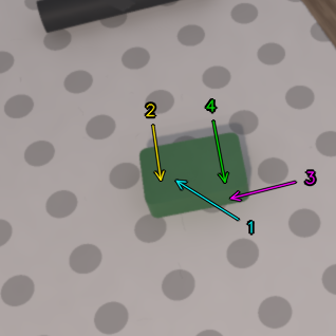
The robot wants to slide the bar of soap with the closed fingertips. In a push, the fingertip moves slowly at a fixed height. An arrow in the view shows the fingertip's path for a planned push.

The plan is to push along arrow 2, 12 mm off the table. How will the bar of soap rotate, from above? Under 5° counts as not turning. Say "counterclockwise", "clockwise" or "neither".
counterclockwise

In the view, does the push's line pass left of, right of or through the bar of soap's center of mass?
Left of it

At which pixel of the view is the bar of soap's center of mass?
(194, 174)

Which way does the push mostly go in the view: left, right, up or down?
down
